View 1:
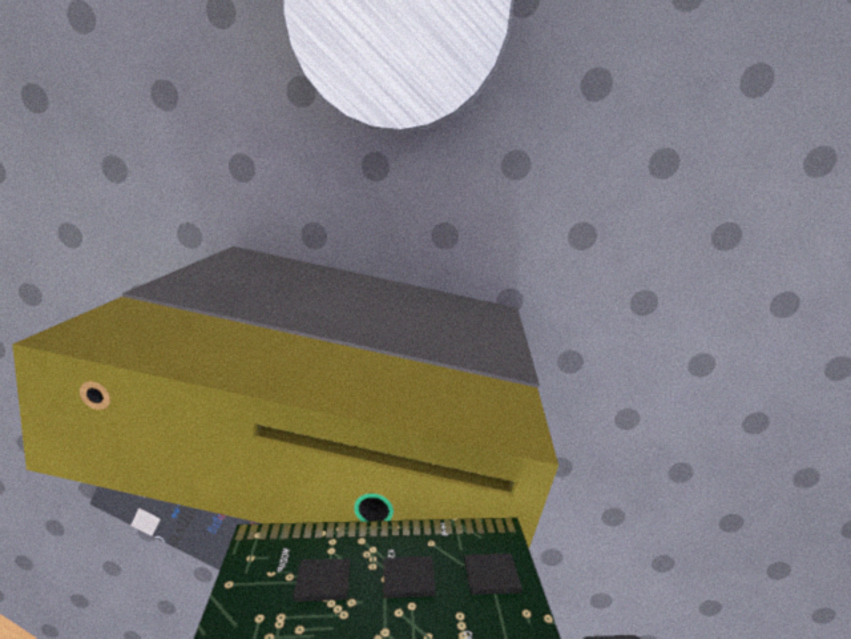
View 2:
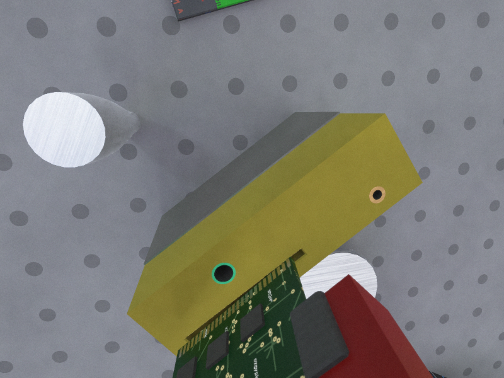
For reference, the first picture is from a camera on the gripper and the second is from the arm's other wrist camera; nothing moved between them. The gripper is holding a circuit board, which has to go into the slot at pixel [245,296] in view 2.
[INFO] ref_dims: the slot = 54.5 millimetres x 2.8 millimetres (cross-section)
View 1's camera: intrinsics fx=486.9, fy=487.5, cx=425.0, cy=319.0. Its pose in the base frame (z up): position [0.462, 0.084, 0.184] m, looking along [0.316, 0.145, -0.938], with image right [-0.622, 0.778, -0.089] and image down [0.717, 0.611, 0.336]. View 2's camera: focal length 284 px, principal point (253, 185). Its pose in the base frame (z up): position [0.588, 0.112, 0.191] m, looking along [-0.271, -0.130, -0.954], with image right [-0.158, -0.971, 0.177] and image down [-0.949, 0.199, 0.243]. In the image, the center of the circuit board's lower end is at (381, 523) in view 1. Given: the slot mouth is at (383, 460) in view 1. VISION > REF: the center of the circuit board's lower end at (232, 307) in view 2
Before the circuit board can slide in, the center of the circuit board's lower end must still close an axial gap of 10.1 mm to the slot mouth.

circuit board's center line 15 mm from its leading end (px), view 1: (380, 590)
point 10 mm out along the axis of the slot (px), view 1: (374, 492)
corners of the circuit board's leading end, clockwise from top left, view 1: (241, 523), (514, 516), (513, 523), (242, 530)
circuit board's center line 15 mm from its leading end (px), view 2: (232, 347)
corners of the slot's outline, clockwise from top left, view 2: (185, 339), (301, 249), (305, 254), (190, 343)
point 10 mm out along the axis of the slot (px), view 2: (250, 314)
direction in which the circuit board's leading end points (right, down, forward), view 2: [-0.06, -0.36, 0.93]
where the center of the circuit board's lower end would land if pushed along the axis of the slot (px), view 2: (229, 289)
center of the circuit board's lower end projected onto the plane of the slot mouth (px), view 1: (389, 488)
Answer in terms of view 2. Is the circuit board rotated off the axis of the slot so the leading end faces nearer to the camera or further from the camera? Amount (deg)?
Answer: 6° nearer
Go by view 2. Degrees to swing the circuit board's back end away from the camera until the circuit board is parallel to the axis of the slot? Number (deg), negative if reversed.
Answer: -6
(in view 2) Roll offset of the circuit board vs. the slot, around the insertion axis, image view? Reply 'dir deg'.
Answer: ccw 9
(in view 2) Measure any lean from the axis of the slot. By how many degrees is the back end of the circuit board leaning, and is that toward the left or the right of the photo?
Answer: 8°, toward the left.
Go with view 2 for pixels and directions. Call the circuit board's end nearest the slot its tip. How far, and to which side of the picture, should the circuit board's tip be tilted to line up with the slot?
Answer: 8° to the left
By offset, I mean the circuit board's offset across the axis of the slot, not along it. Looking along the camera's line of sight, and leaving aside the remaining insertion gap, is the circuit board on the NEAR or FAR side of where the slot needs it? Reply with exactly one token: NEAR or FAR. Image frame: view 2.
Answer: NEAR
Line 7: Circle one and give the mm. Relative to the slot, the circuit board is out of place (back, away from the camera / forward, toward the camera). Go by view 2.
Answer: Forward, toward the camera, 5 mm
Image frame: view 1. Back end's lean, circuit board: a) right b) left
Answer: a
